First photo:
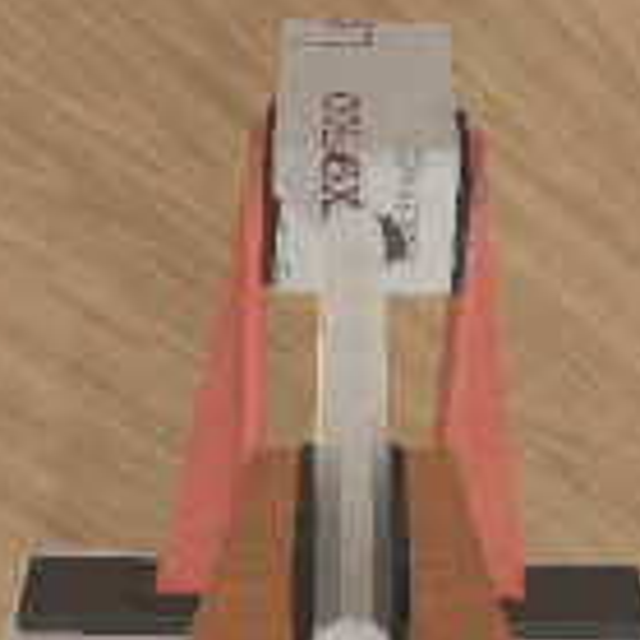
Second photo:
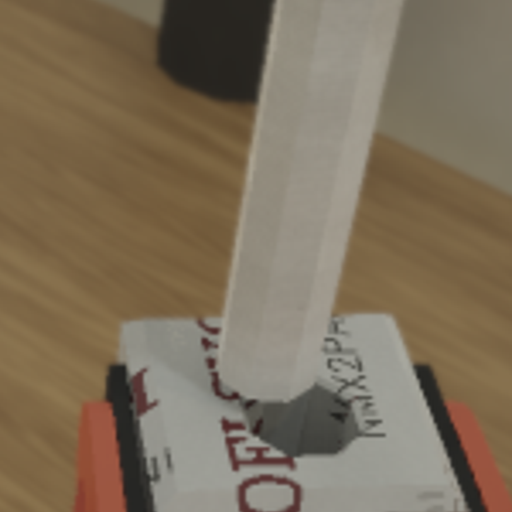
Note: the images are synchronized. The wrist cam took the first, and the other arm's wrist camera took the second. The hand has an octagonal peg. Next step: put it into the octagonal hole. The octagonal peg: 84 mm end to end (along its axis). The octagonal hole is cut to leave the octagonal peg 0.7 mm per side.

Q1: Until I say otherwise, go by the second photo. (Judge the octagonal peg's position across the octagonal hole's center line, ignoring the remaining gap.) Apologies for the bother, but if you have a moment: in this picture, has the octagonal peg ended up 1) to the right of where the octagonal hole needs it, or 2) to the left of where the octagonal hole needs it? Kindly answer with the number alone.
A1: 2
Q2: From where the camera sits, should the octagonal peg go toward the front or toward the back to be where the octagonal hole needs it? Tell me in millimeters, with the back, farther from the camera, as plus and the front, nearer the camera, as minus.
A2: -3.0 mm
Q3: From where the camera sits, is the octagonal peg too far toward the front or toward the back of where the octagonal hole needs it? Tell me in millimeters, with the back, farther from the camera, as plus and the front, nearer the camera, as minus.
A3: +3.0 mm
